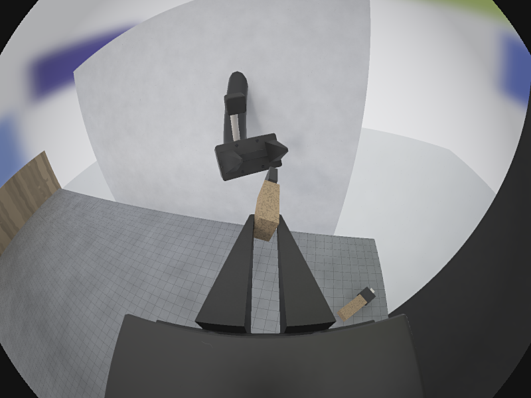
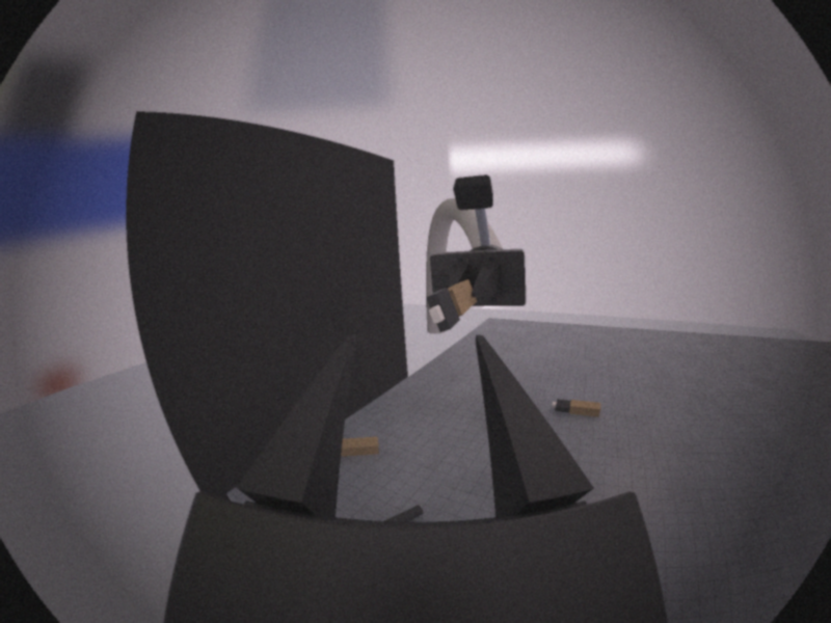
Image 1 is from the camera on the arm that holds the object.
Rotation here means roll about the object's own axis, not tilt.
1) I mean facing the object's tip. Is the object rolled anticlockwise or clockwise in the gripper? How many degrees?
Anticlockwise, 19 deg

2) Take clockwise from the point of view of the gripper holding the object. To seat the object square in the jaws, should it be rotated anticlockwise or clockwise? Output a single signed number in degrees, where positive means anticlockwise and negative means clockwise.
19
